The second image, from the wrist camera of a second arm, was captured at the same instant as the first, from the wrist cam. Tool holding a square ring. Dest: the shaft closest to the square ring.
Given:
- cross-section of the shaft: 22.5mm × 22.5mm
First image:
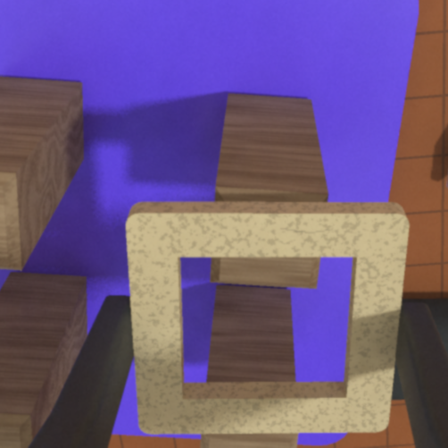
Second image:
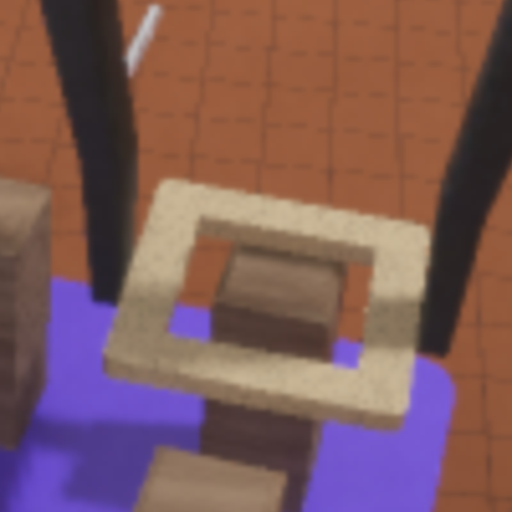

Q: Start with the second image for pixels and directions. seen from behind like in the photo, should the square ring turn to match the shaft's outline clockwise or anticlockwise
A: clockwise

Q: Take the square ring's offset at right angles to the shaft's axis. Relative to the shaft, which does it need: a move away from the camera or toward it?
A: away
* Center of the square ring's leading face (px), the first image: (265, 315)
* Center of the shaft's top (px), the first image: (267, 244)
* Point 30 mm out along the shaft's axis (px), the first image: (268, 345)
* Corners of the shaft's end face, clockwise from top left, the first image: (224, 201), (318, 207), (308, 286), (219, 280)
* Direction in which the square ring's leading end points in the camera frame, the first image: [-0.03, -0.36, 0.93]
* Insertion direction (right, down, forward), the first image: [-0.01, -0.37, 0.93]
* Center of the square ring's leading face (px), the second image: (271, 308)
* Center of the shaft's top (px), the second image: (283, 267)
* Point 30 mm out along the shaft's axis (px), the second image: (298, 141)
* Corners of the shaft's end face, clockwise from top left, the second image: (247, 228), (339, 247), (321, 308), (225, 287)
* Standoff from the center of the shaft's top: 2.7 mm
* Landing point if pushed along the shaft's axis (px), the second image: (270, 319)
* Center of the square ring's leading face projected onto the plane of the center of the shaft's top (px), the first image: (265, 307)
